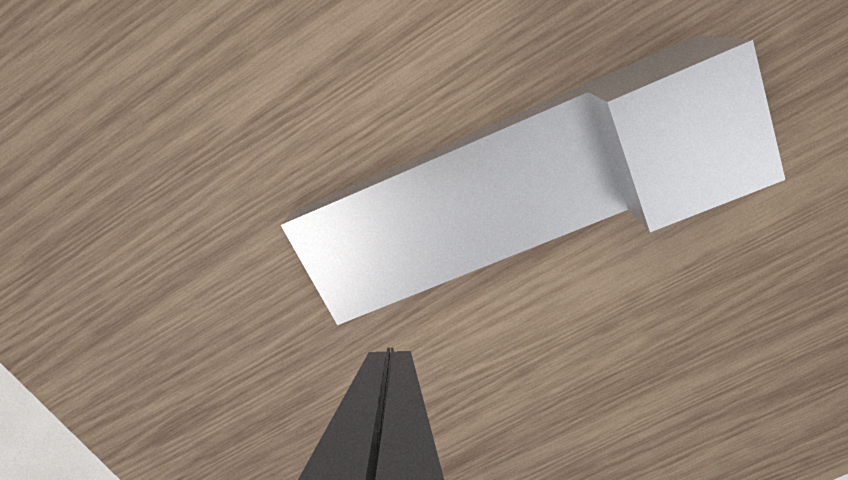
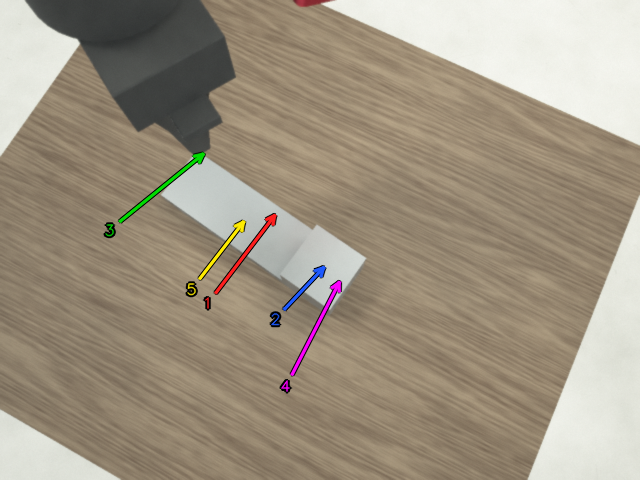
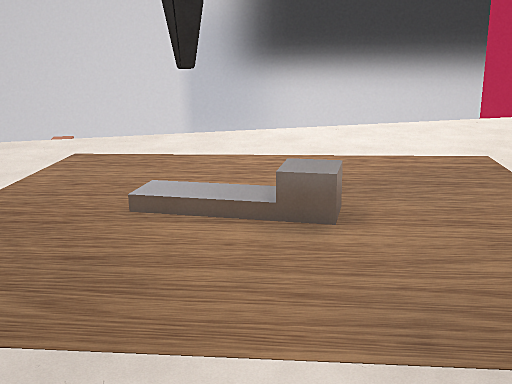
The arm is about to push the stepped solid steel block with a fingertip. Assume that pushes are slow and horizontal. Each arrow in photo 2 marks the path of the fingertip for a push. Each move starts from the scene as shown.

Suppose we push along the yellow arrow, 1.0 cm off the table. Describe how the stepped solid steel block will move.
It slides, and turns clockwise by about 20° (seen from above).

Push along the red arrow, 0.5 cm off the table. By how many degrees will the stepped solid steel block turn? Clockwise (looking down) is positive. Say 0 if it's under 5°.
34

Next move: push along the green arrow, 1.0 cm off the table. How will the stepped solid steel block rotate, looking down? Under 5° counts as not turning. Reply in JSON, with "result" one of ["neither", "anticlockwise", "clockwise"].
{"result": "clockwise"}
